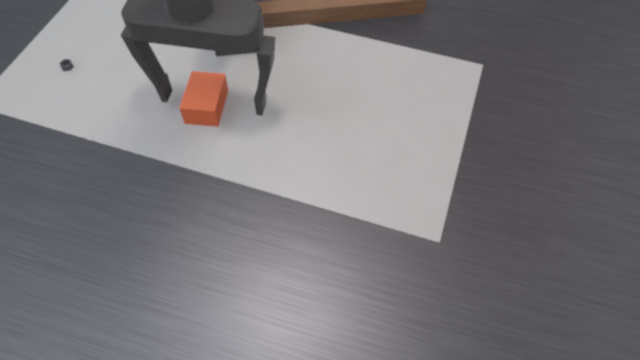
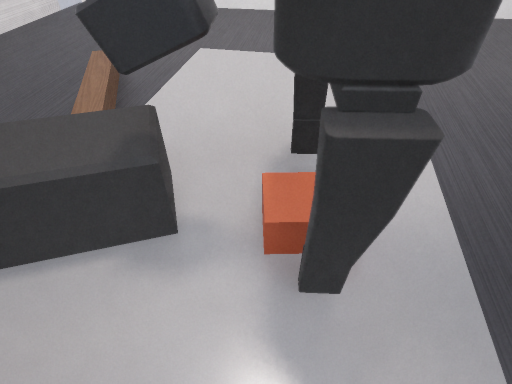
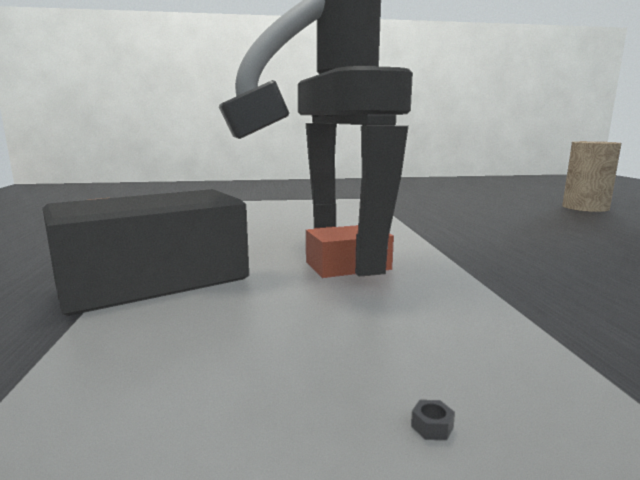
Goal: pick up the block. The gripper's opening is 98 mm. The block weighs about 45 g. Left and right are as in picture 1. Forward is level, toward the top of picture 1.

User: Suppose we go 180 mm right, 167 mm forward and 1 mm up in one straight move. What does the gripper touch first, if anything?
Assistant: The block
